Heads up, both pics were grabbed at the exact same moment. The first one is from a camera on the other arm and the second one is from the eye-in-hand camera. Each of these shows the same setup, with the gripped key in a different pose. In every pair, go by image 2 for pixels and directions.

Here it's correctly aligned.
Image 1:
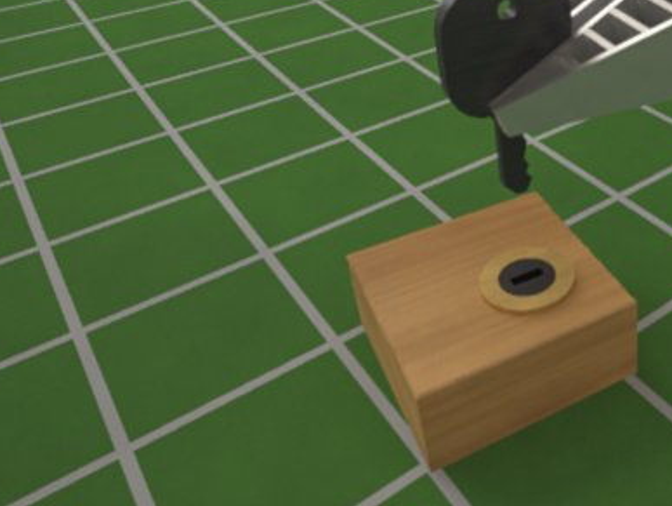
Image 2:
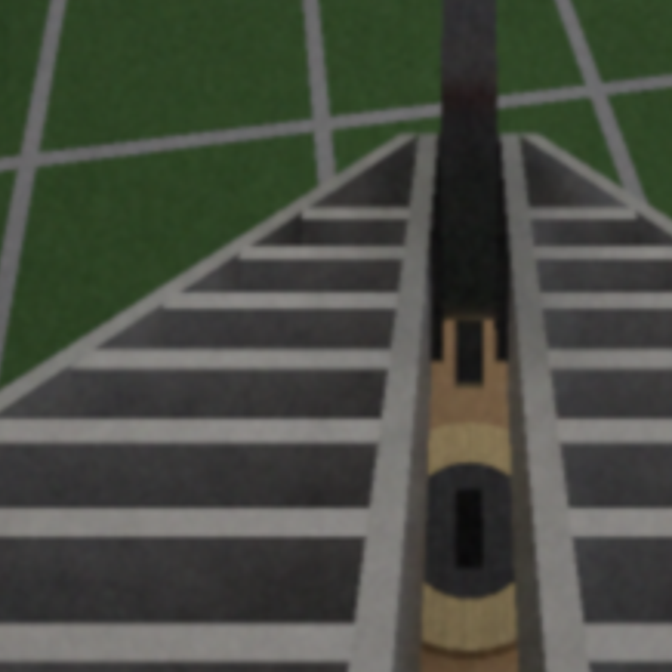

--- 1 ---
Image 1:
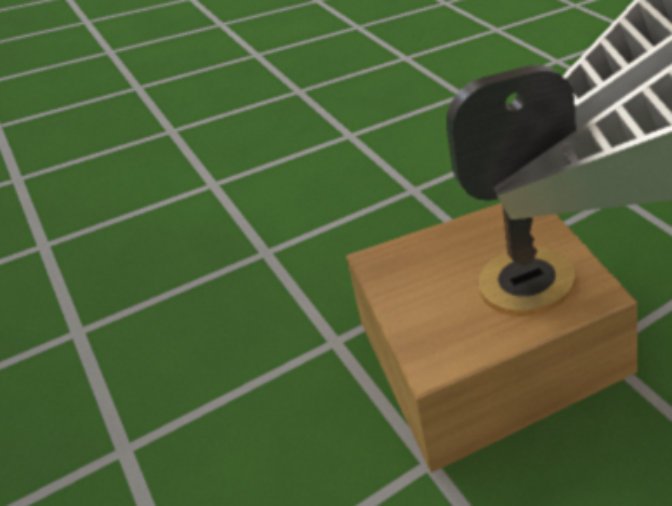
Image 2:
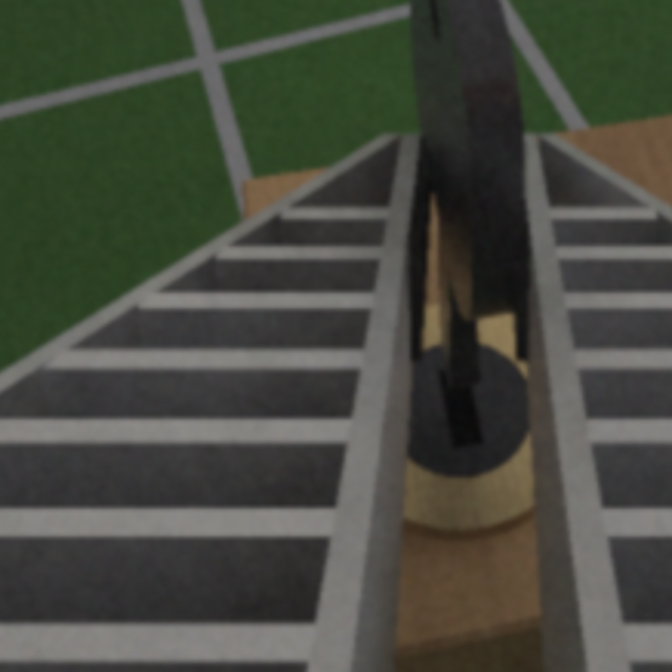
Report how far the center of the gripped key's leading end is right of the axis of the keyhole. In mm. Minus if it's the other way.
0.1
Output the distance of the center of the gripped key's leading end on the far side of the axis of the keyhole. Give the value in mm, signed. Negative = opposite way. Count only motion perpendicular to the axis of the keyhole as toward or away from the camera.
0.0
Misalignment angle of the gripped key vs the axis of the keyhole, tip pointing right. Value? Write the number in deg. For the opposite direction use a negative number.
0
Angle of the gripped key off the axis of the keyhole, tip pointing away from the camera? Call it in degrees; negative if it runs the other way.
0
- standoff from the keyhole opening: 4.4 mm

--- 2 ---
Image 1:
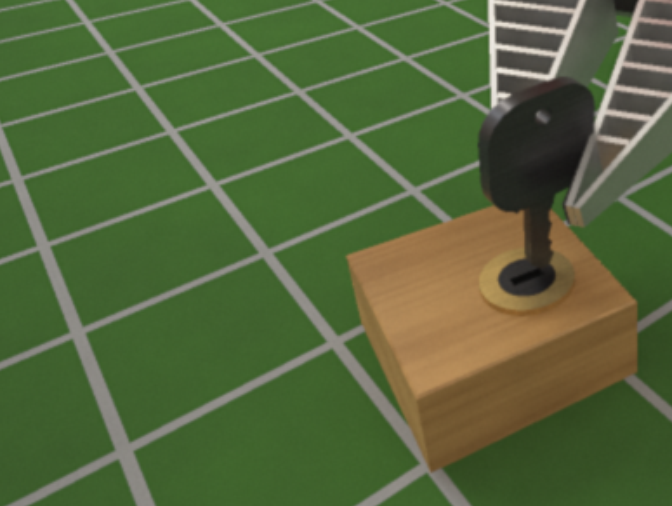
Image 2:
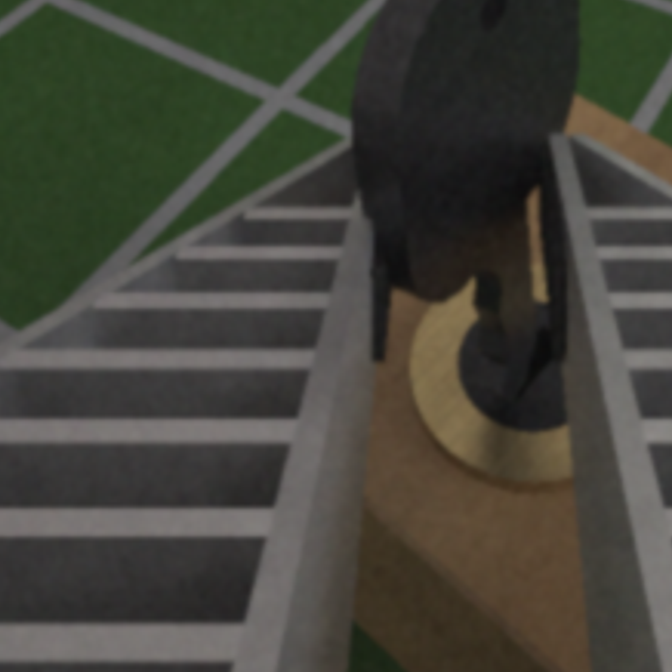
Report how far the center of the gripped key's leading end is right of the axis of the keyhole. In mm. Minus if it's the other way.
-2.1
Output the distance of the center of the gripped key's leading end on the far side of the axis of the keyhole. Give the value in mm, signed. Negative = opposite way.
-3.6
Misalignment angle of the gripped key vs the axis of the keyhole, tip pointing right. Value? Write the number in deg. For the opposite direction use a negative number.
4
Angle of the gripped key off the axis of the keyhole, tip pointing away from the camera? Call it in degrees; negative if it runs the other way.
-3
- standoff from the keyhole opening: 1.8 mm

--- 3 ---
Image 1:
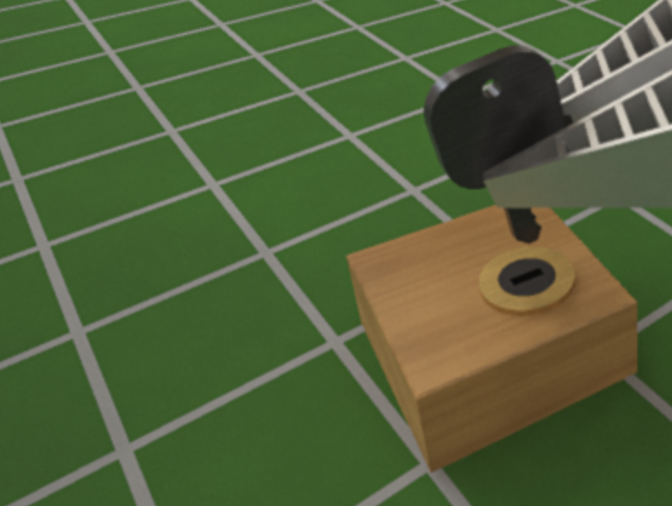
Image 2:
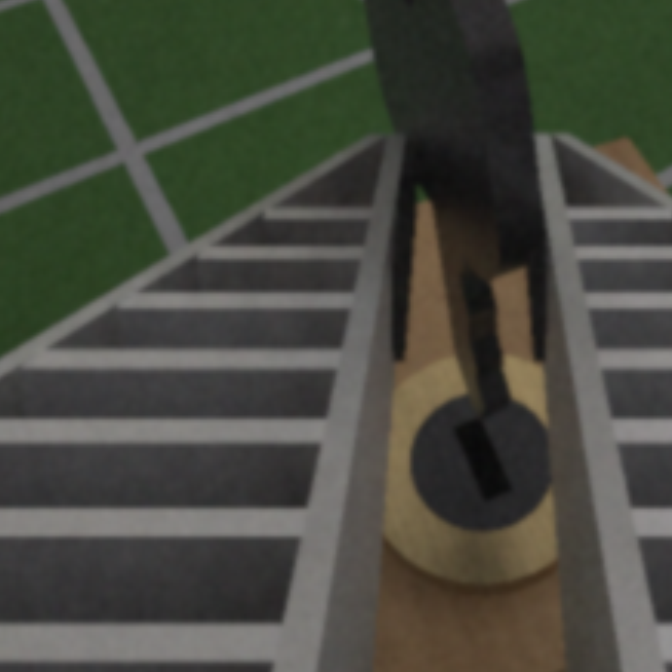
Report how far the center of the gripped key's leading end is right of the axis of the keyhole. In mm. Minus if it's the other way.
0.7
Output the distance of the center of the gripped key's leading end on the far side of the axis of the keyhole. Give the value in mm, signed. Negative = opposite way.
-1.7
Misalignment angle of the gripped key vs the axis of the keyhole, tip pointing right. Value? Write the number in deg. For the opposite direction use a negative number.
5
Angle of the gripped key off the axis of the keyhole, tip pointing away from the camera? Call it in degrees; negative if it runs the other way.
-8
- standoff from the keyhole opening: 10.4 mm

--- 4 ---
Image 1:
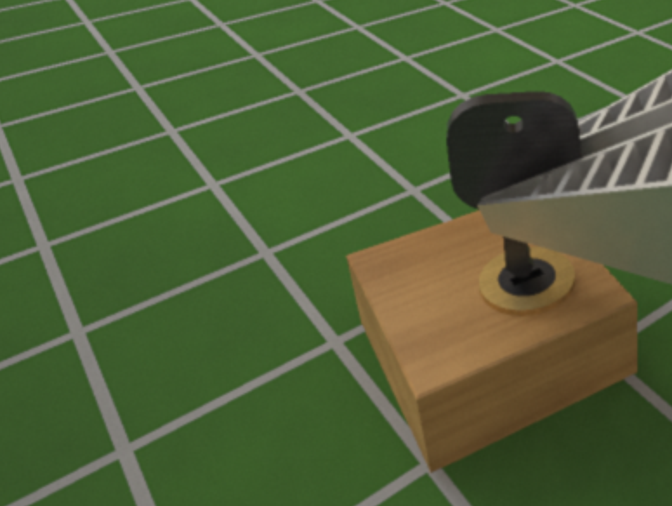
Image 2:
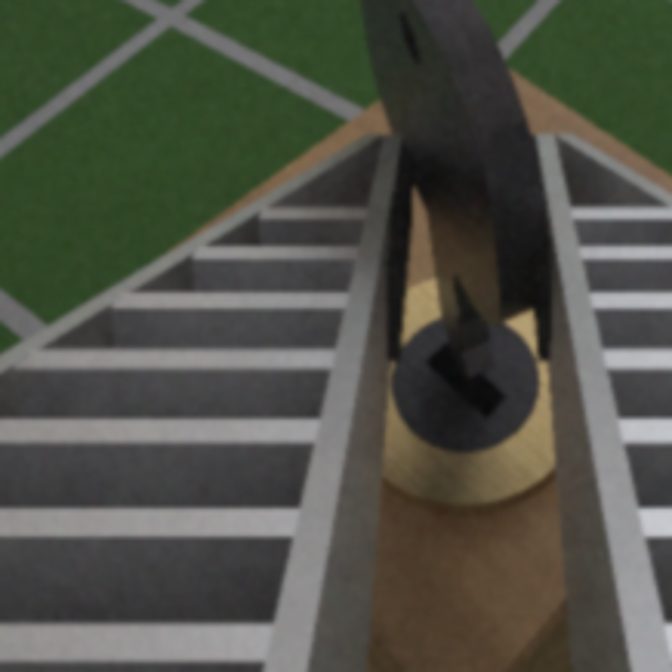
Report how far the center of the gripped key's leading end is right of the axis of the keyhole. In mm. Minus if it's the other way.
0.7
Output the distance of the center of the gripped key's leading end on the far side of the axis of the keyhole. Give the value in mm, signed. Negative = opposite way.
1.4
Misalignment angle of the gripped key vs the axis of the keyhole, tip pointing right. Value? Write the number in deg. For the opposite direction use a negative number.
3
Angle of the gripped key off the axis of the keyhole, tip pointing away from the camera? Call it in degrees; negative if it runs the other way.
2
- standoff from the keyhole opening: 0.2 mm
